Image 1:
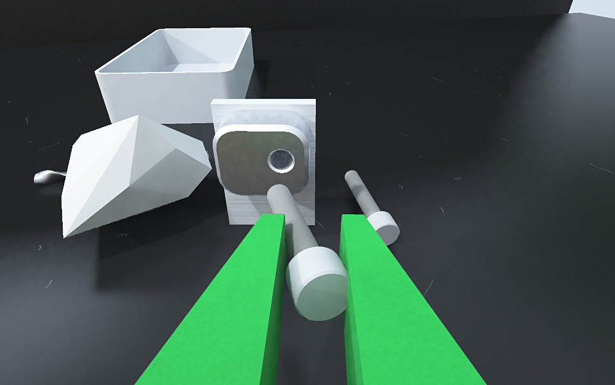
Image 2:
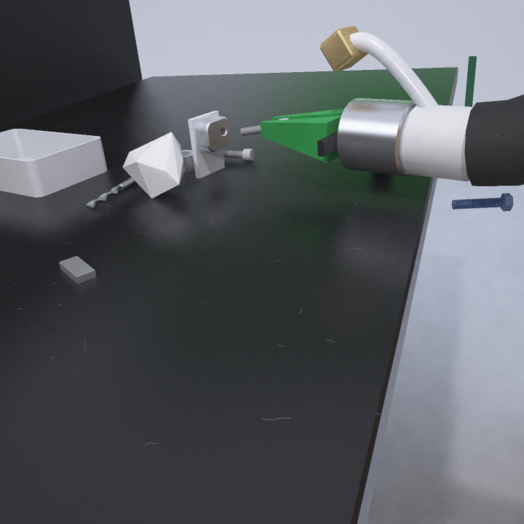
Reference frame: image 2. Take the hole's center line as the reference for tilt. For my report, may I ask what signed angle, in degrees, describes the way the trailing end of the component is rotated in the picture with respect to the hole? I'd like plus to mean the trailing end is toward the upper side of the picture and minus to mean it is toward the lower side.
+13°

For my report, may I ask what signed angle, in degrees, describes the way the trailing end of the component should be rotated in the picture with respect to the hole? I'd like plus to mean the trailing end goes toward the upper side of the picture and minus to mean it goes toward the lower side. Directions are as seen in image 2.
-13°

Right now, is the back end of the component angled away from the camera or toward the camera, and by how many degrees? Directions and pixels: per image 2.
Away from the camera, 14 degrees

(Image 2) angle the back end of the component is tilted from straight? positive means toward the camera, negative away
-14°

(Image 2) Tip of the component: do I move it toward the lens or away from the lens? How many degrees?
Away from the lens, 14°

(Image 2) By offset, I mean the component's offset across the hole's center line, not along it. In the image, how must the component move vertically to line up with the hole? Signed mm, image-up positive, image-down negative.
-0.7 mm

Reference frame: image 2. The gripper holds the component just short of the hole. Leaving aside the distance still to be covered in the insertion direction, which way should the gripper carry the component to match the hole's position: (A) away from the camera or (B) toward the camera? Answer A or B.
B
